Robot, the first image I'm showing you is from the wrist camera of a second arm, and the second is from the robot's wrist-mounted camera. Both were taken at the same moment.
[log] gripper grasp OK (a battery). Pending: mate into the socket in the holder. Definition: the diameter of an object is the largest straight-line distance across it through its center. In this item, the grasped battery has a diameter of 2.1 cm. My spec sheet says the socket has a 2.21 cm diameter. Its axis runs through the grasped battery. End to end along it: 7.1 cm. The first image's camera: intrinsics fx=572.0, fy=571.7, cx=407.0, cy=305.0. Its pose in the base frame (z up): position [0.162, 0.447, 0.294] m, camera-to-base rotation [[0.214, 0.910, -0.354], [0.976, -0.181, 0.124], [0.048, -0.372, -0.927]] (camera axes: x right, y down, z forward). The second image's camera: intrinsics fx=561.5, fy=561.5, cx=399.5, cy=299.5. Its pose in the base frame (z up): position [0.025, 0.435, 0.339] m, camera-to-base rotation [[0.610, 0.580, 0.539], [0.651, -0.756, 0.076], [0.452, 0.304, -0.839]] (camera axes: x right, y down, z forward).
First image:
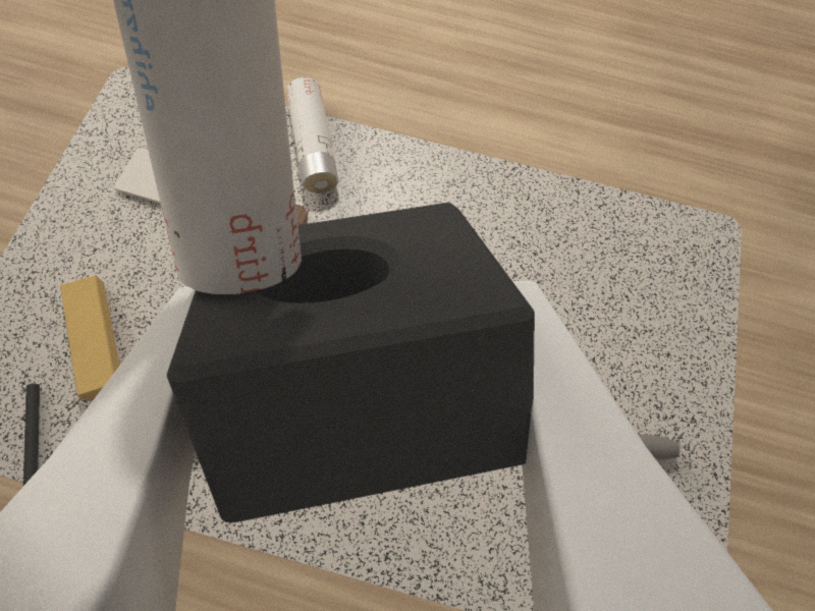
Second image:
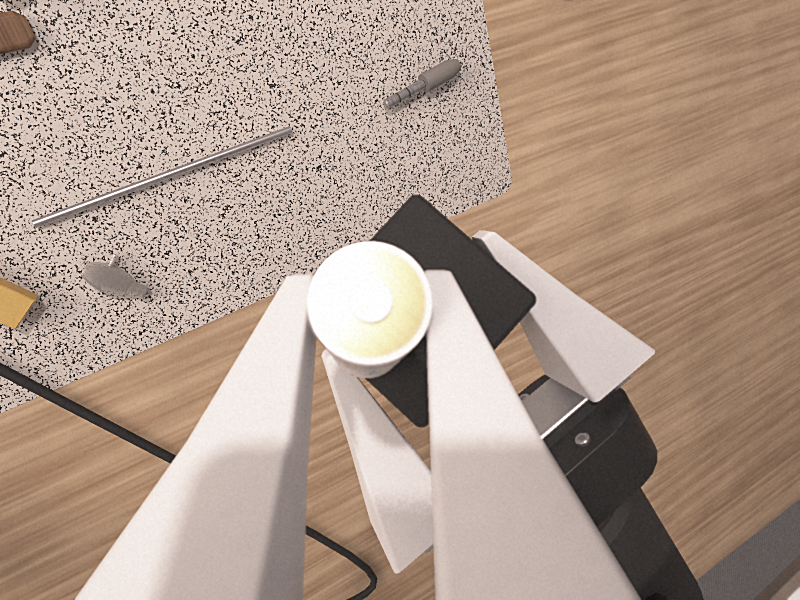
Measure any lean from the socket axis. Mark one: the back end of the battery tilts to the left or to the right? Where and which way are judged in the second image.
right

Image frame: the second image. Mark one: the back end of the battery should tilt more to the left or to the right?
left

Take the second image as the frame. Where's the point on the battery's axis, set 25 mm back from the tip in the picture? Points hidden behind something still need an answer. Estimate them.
(367, 331)

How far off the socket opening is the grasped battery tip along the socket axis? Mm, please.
1.2 mm

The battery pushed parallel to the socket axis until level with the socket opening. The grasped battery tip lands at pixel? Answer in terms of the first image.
(242, 271)

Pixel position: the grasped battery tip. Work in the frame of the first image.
(240, 265)

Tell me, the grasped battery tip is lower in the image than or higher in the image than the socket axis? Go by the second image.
Lower

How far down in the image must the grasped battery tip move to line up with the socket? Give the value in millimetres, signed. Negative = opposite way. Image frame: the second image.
-8.5

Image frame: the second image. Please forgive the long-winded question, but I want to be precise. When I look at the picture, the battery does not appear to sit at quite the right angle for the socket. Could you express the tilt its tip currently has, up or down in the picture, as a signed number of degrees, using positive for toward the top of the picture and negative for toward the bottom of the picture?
-2.2°

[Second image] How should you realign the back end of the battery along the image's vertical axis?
Tilt it down

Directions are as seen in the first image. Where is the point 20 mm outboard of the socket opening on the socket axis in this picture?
(303, 151)

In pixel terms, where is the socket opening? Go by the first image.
(325, 266)

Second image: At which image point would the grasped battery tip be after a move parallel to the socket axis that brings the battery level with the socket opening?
(367, 341)

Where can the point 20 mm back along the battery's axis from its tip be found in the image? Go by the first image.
(221, 152)

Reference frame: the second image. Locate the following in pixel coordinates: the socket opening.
(408, 312)

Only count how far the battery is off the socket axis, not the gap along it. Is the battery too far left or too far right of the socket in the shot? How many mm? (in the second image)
Left, 12.2 mm

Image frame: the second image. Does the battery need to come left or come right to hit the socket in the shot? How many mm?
Right, 12.2 mm

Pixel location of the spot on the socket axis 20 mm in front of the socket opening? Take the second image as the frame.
(407, 304)

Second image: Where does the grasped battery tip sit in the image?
(366, 341)
